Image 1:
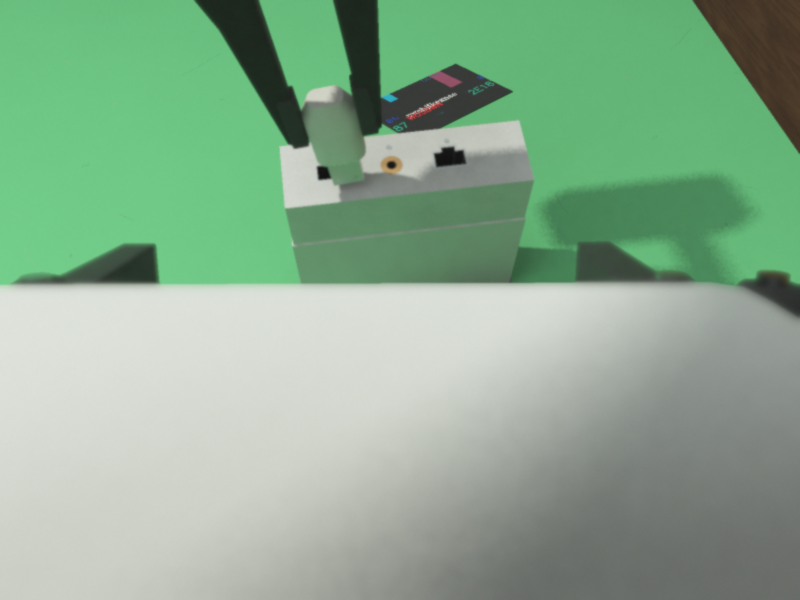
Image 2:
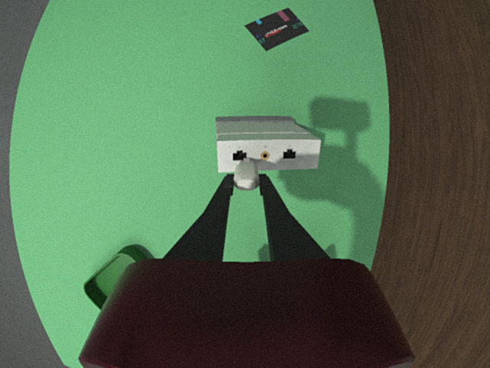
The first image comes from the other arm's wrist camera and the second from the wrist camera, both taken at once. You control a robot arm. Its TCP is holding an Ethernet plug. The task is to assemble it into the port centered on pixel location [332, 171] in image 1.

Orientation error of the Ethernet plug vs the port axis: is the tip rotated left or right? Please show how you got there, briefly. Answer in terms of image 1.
Tip at [348, 176]
30 mm back along its center line: [332, 124]
If it were straight, that would be at [343, 125]
The difference has a component of 10.4 px left
At about 2.92 px/mm, that's 10.4 / 2.92 = 3.6 mm
Its rear end leans asin(3.6 / 30) = 7° that way, so its tip points right
Answer: right
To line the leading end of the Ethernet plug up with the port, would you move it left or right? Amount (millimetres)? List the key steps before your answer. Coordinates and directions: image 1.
Tip at [348, 176], port at [332, 171]
Gap along the axis ≈ 4.2 mm
Pushed straight in, it lands at [349, 182]
Its miss has a component of 15.1 px right
Scale that way ≈ 2.62 px/mm
Offset = 15.1 / 2.62 = 5.8 mm
Answer: left, 5.8 mm
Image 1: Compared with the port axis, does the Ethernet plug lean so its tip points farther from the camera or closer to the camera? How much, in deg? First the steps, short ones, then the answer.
If it were straight, the Ethernet plug would be seen about 36° from end-on
It's seen about 38° from end-on
Its rear end leans 38 - 36 = 2° farther from the camera, so its tip points closer to the camera
Answer: closer, 2°
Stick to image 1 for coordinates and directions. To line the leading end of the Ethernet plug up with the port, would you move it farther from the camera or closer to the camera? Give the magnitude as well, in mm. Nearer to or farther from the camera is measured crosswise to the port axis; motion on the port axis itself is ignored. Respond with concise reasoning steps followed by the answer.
Image 1: tip at [348, 176], port at [332, 171]
Image 2: tip at [246, 164], port at [239, 156]
Let g be the gap along the axis, d the offset away from image 1's camera, and s the offset to the right in image 1
s ≈ 5.7 mm
In image 1 it looks -2.4 mm out along the axis: 0.59 g + 0.81 d - 0.01 s = -2.4
In image 2 it looks 8.2 mm out along the axis: 0.33 g - 0.91 d + 0.24 s = 8.2
Solving: g = 4.2 mm, d = -6.0 mm
Answer: farther, 6.0 mm
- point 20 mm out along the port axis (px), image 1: [328, 138]
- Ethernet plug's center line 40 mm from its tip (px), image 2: [246, 182]
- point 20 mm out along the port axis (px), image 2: [241, 164]
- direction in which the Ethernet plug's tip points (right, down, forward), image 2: [0.00, -0.40, 0.91]
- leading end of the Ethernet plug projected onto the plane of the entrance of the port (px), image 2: [246, 162]
